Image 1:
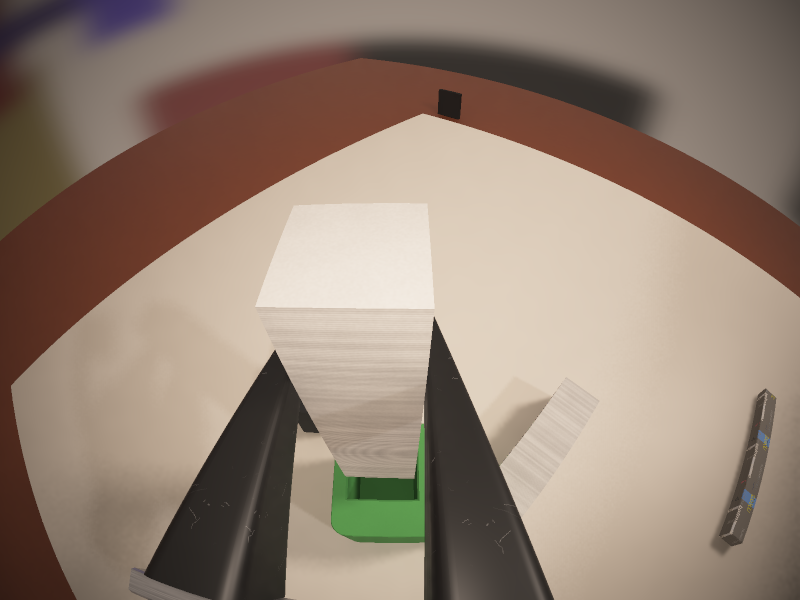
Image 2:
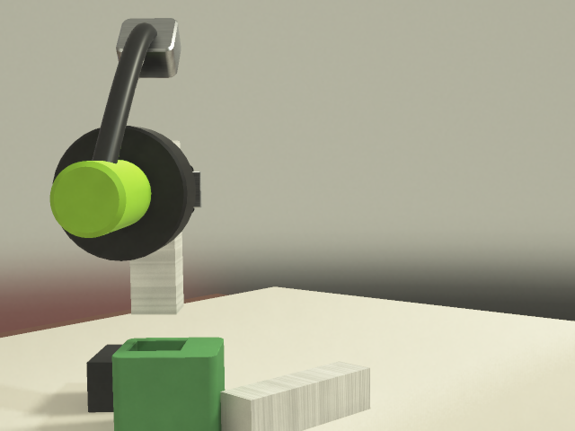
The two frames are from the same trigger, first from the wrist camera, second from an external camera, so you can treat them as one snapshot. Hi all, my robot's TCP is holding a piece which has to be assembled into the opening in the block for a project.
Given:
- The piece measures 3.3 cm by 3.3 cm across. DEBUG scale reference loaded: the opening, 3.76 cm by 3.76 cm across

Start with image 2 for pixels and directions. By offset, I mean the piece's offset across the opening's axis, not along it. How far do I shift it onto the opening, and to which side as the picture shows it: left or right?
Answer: 1.0 mm to the left
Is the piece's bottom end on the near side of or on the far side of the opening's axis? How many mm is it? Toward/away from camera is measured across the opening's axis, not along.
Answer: Far side, 4.2 mm
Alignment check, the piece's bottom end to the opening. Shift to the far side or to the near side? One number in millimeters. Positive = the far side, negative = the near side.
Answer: -4.2
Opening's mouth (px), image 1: (382, 466)
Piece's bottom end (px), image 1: (380, 446)
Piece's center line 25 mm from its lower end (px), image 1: (377, 428)
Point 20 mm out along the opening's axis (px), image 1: (380, 456)
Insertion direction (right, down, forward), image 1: [0.01, 0.66, 0.75]
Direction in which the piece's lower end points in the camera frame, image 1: [0.01, 0.66, 0.75]
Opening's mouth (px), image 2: (157, 344)
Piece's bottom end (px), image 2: (158, 310)
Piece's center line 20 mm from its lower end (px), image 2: (157, 284)
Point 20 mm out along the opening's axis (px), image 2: (157, 318)
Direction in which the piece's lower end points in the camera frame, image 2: [0.02, 1.00, 0.07]
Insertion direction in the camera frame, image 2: [0.02, 1.00, 0.07]
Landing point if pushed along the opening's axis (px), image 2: (159, 343)
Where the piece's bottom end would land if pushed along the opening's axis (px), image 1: (383, 459)
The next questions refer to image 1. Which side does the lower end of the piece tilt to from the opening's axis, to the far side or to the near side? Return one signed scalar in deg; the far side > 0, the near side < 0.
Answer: 0
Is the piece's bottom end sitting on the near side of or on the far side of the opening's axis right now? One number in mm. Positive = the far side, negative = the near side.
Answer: +4.2
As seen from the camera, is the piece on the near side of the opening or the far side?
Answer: far
